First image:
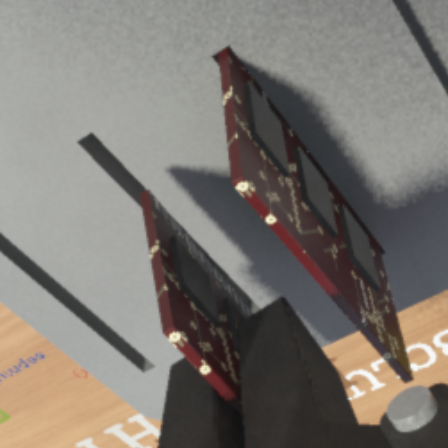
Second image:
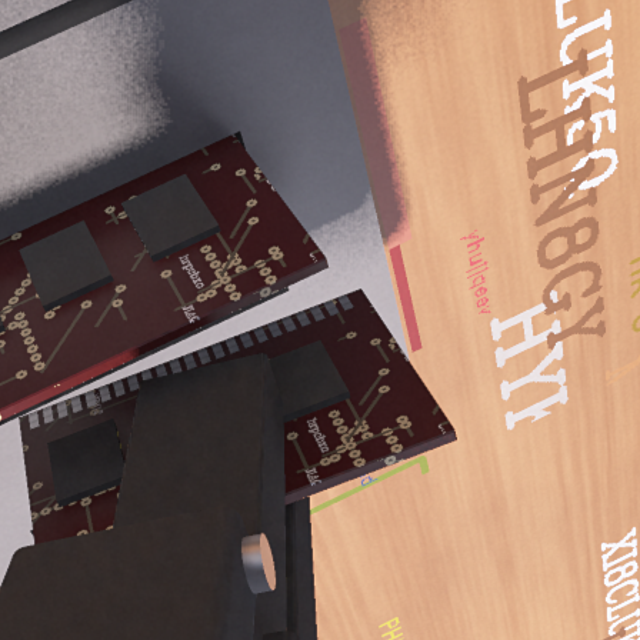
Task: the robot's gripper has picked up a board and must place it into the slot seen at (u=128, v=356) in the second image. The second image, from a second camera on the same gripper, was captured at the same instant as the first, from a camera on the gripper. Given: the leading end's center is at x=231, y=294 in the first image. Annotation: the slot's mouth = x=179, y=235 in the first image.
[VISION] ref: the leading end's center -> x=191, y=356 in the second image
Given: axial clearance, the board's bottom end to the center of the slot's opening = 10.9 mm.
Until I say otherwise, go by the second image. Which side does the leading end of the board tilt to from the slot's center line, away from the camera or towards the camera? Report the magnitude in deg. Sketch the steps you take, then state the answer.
If it were straight, the board would be seen about 42° from end-on
It's seen about 32° from end-on
Its tail end leans 42 - 32 = 10° towards the camera, so its leading end points away from the camera
Final answer: 10° away
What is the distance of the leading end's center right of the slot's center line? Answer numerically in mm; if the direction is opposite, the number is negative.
+7.8
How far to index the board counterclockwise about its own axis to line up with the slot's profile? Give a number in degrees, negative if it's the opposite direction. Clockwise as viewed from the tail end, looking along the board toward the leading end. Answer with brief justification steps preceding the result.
Across its leading end, its midline runs from x=24, y=420 to x=358, y=293
Matched to the slot, that would run from x=26, y=423 to x=357, y=290
So it's rolled about 1° clockwise
Final answer: +1
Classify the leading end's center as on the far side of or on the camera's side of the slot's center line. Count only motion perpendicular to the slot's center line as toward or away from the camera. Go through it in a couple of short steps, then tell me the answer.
The second image: leading end at x=191, y=356, slot at x=128, y=356
The first image: leading end at x=231, y=294, slot at x=179, y=235
Let g be the gap along the axis, d the offset away from the second image's camera, and s the offset to the right in the second image
s ≈ 7.8 mm
In the second image it looks 3.6 mm out along the axis: 0.66 g + 0.75 d - 0.03 s = 3.6
In the first image it looks 8.2 mm across the axis (right is positive): -0.8 d + 0.6 s = 8.2
Solving: g = 10.8 mm, d = -4.4 mm
Final answer: camera's side
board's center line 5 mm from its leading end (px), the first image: x=236, y=311
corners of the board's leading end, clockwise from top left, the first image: x=141, y=196, x=150, y=190, x=306, y=376, x=299, y=381
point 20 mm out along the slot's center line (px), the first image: x=182, y=321
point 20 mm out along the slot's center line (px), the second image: x=172, y=447
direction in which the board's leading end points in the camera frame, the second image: [-0.20, -0.52, 0.83]
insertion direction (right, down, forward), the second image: [-0.34, -0.62, 0.71]
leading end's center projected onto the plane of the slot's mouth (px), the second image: x=166, y=310
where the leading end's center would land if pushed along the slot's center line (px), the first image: x=227, y=249
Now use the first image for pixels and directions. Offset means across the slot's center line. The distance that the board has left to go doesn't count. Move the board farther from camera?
No
